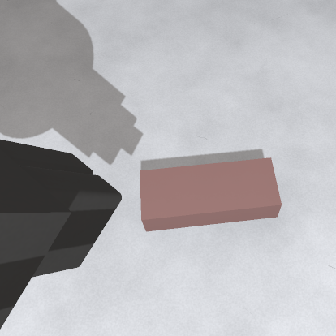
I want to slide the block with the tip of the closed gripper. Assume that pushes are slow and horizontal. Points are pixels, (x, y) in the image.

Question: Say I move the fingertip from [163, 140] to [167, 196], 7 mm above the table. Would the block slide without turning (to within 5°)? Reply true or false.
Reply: false
